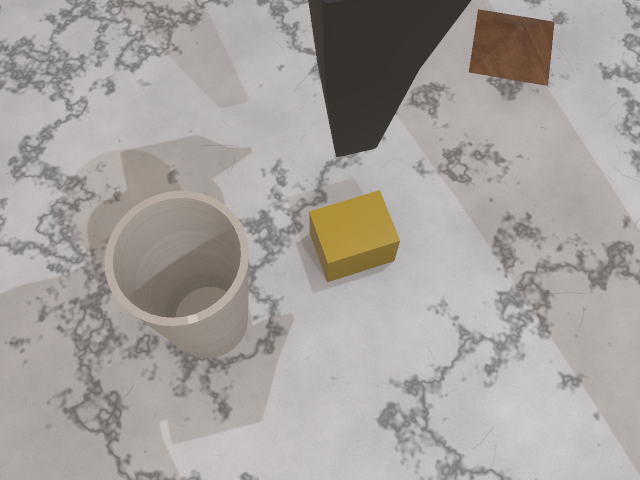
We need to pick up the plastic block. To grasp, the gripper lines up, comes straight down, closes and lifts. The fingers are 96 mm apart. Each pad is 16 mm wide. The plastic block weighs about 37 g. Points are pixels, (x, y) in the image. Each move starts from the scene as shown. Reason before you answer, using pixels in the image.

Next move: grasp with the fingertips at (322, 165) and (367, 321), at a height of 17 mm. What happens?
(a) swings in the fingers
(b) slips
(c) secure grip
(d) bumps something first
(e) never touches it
Way in: clear.
The fingers overlap it by 15 mm from their tips.
Width at the pads: 32 mm
Once gripped, the pads press on it head-on.
Weight: about 37 g
Center of mass: (353, 236), 5 mm horizontally from the middle of where it's gripped
The pads can hold that.
Answer: c

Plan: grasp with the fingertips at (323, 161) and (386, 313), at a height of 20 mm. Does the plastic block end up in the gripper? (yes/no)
Way in: clear.
The fingers overlap it by 12 mm from their tips.
Width at the pads: 31 mm
Once gripped, the pads press on it head-on.
Weight: about 37 g
Center of mass: (353, 236), 0 mm horizontally from the middle of where it's gripped
The pads can hold that.
Answer: yes

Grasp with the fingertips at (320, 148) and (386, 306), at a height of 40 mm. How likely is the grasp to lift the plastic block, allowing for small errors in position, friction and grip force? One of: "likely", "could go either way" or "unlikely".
Way in: clear.
Between the pads: nothing. They close 8 mm short of it.
Answer: unlikely
